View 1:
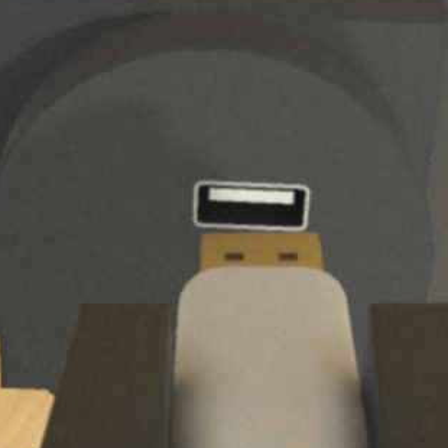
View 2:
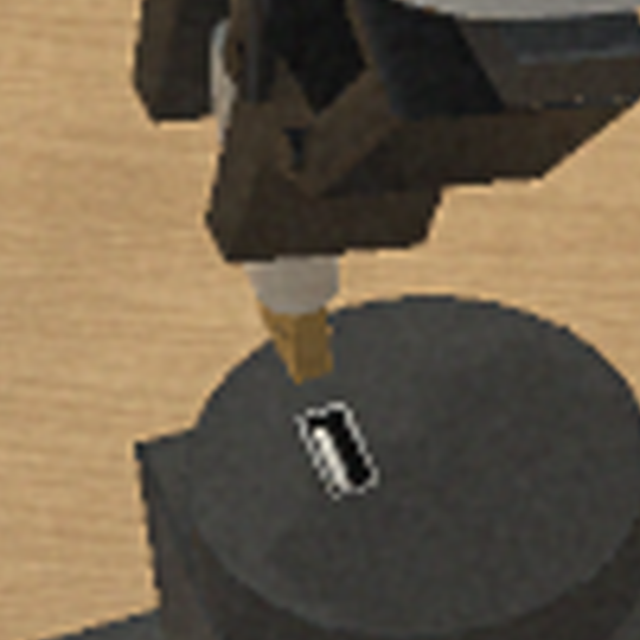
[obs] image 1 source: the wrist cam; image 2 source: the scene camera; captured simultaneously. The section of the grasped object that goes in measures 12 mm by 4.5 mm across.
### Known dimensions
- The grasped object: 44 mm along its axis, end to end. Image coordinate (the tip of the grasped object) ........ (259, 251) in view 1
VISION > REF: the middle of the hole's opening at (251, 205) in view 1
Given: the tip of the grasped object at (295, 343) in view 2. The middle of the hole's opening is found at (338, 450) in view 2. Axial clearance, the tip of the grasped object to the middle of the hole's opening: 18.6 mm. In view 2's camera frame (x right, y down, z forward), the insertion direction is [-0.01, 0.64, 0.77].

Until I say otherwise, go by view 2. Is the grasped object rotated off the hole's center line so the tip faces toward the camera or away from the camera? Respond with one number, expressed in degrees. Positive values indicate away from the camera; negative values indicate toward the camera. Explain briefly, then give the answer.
If it were straight, the grasped object would be seen about 44° from end-on
It's seen about 44° from end-on
Its back end leans 44 - 44 = 0°
Answer: 0

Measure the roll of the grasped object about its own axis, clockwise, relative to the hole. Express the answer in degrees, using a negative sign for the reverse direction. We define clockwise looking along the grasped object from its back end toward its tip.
-3

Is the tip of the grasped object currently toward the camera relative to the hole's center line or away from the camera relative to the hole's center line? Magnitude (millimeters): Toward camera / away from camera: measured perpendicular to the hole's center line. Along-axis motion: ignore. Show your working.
View 2: tip at (295, 343), hole at (338, 450)
View 1: tip at (259, 251), hole at (251, 205)
Let g be the gap along the axis, d the offset away from view 2's camera, and s the offset to the right in view 2
s ≈ -3.5 mm
In view 2 it looks 12.3 mm out along the axis: 0.68 g + 0.73 d = 12.3
In view 1 it looks 0.7 mm across the axis (right is positive): 0.94 d - 0.33 s = 0.7
Solving: g = 18.6 mm, d = -0.5 mm
Answer: Toward, 0.5 mm
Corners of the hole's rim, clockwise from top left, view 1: (197, 183), (306, 188), (303, 227), (196, 223)
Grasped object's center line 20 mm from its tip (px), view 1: (264, 349)
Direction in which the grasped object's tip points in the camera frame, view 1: [0.00, -0.52, 0.85]
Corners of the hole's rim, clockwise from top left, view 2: (300, 418), (342, 407), (376, 482), (334, 493)
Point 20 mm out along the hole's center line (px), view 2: (325, 328)
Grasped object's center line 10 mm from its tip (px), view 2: (288, 280)
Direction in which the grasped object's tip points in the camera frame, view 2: [-0.01, 0.64, 0.77]
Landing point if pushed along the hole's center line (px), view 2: (308, 456)
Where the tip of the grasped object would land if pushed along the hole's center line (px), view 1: (256, 178)

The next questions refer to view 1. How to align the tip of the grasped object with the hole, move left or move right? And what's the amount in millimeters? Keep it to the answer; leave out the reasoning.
Left, 0.7 mm

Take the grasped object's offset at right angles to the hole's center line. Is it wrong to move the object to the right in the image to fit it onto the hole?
Yes
